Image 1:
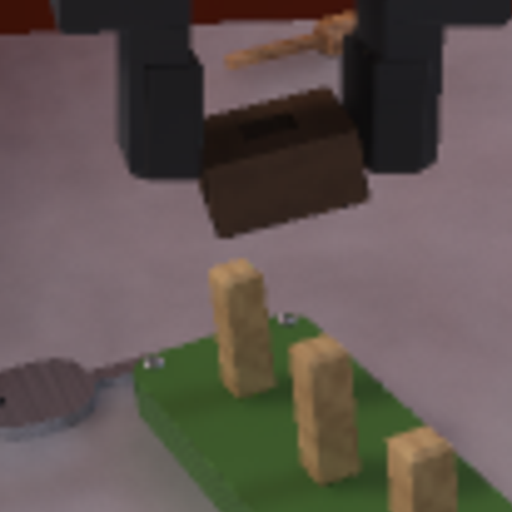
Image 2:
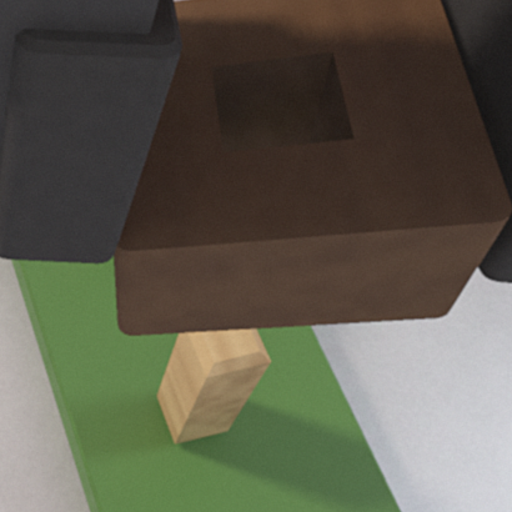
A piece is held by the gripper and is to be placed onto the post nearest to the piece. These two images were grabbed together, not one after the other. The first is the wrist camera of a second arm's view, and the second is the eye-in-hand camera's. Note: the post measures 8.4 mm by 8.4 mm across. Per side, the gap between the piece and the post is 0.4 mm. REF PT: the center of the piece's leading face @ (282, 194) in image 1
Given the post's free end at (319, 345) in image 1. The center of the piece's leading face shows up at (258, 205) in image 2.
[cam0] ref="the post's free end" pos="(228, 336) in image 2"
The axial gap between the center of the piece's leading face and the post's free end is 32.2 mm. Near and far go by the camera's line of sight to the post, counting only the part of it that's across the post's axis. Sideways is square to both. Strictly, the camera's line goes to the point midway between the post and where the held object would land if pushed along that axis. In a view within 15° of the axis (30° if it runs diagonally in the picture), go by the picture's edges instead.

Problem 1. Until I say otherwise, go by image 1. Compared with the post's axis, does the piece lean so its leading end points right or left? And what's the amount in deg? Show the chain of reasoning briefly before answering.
Leading end at (282, 194)
10 mm back along its center line: (271, 141)
If it were straight, that would be at (277, 141)
The difference has a component of 6.7 px left
At about 5.91 px/mm, that's 6.7 / 5.91 = 1.1 mm
Its top leans asin(1.1 / 10) = 6° that way, so its leading end points right
So: right, 6°

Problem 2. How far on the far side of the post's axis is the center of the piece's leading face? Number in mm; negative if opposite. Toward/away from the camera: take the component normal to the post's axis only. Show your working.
Image 1: leading end at (282, 194), post at (319, 345)
Image 2: leading end at (258, 205), post at (228, 336)
Let g be the gap along the axis, d the offset away from image 1's camera, and s the offset to the right in image 1
s ≈ -3.8 mm
In image 1 it looks 26.5 mm out along the axis: 0.87 g + 0.49 d = 26.5
In image 2 it looks 12.0 mm out along the axis: 0.48 g + 0.83 d + 0.29 s = 12.0
Solving: g = 32.0 mm, d = -2.7 mm
So: -2.7

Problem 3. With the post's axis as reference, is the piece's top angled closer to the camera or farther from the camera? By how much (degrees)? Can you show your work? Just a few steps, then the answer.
Leading end at (282, 194)
10 mm back along its center line: (271, 141)
If it were straight, that would be at (277, 141)
The difference has a component of 1.1 px farther from the camera
At about 2.26 px/mm, that's 1.1 / 2.26 = 0.5 mm
Its top leans asin(0.5 / 10) = 3° that way, so its leading end points closer to the camera
So: farther, 3°

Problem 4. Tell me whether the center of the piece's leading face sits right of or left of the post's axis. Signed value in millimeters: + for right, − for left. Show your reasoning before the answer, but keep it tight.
Leading end at (282, 194), post at (319, 345)
Gap along the axis ≈ 32.2 mm
Pushed straight on, it lands at (298, 355)
Its miss has a component of 21.0 px left
Scale that way ≈ 5.5 px/mm
Offset = 21.0 / 5.5 = 3.8 mm
So: -3.8

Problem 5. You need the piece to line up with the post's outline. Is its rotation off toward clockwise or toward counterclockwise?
It's off toward clockwise.

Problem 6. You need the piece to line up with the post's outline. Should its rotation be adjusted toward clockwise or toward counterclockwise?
It should be adjusted toward counterclockwise.
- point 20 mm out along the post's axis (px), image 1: (310, 247)
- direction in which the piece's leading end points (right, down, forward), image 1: [0.16, 0.79, 0.59]
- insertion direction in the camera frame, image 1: [0.04, 0.78, 0.63]
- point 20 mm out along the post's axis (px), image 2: (268, 253)
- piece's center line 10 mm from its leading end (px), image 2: (273, 128)
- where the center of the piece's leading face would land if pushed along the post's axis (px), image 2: (196, 354)
